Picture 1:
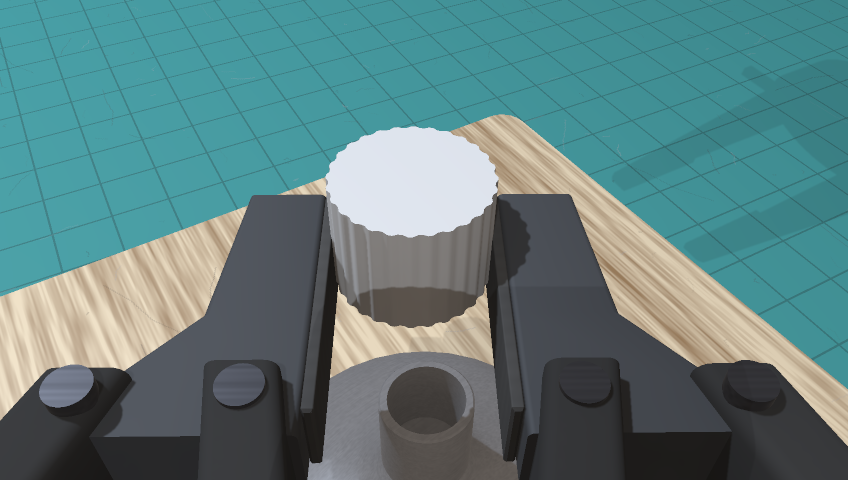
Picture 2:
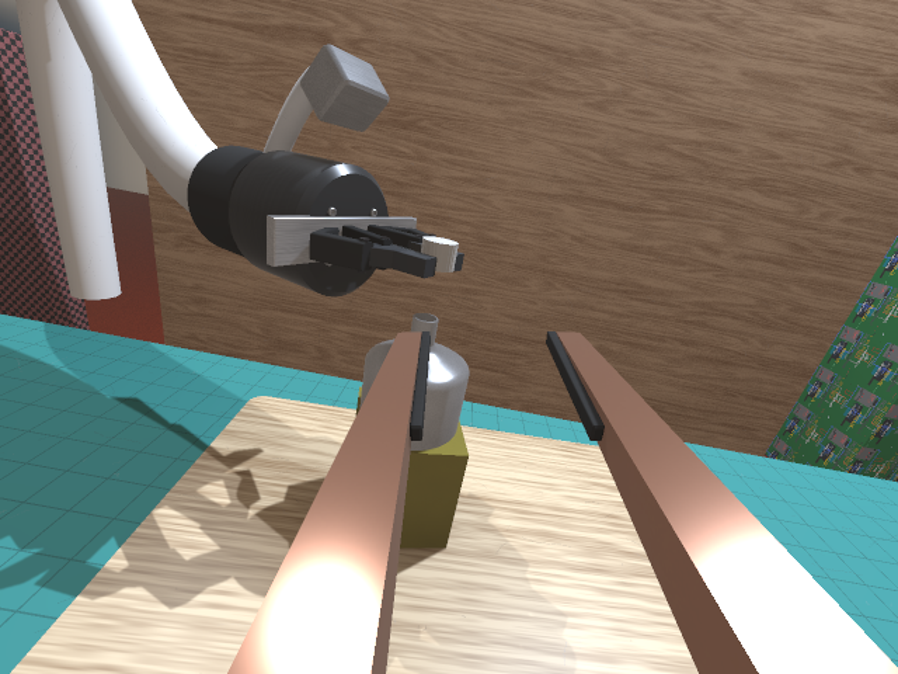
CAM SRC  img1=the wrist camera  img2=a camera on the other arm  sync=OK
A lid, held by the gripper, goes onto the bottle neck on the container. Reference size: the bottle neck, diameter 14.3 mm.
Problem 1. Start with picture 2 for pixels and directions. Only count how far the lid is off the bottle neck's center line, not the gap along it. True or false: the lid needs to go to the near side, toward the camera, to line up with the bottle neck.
True

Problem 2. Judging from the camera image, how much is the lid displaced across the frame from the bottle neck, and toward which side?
1 mm toward the right

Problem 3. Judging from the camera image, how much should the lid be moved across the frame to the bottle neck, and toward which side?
1 mm toward the left

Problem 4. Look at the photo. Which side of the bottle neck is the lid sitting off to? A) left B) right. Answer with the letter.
B
